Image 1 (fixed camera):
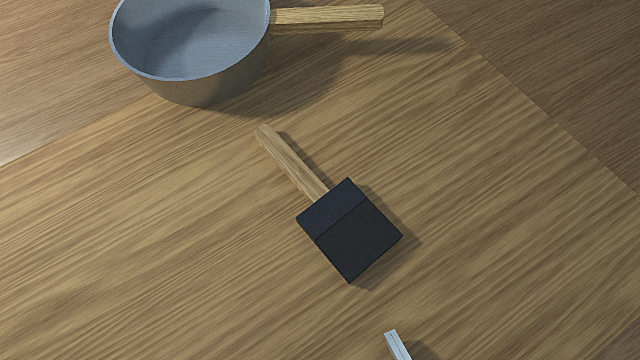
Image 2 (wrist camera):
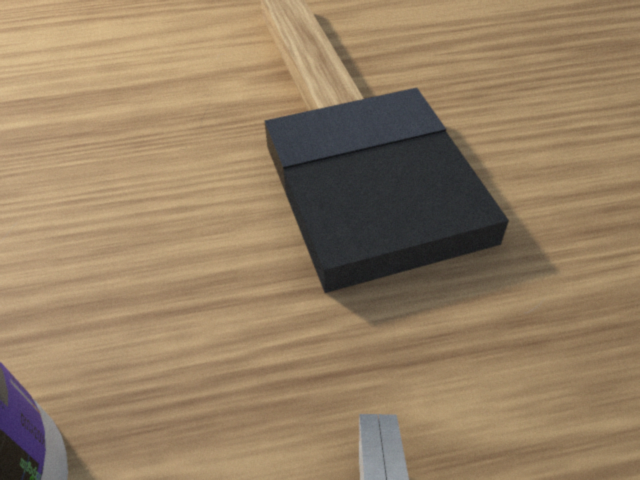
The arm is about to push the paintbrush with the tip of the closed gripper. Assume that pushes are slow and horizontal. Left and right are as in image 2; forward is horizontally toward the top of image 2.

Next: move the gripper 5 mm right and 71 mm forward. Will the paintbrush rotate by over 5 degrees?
No.

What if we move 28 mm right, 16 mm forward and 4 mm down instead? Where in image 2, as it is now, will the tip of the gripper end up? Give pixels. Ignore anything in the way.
(477, 382)
